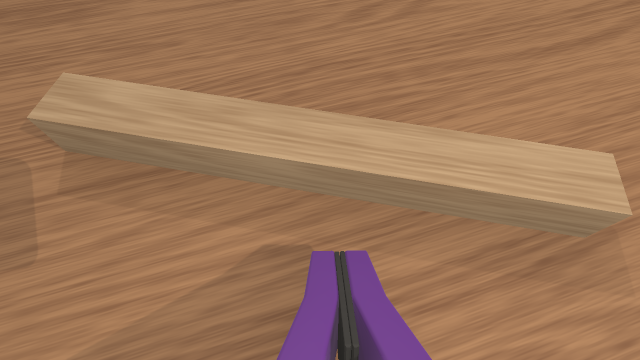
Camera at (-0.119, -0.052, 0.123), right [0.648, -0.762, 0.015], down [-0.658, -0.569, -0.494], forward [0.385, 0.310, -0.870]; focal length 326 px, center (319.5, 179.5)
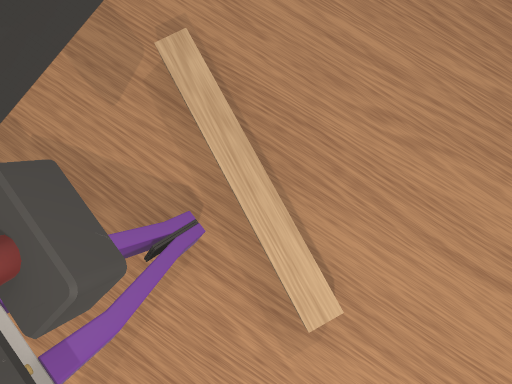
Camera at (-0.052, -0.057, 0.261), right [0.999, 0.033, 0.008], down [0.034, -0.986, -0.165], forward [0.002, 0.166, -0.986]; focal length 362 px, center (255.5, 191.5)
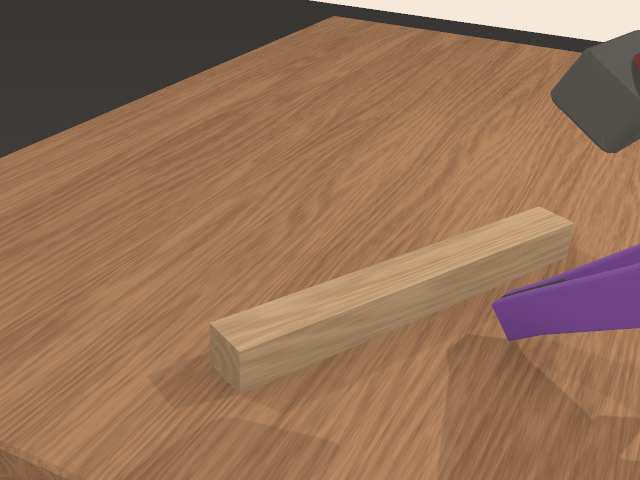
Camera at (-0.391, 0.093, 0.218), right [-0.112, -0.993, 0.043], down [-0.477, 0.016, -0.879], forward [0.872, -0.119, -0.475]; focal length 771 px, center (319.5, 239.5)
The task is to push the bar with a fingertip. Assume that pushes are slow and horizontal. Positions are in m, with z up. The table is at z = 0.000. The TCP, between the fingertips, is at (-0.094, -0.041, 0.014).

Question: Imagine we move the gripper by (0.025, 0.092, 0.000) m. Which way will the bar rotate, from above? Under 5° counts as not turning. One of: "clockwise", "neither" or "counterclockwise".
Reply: clockwise

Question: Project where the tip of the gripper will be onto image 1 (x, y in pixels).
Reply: (212, 96)

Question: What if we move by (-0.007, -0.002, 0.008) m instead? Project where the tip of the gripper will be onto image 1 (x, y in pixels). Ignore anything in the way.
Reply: (331, 292)

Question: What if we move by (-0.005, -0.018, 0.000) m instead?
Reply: (373, 328)

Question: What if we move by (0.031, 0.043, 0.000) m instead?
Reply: (305, 147)

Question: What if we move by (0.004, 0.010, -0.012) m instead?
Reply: (320, 257)
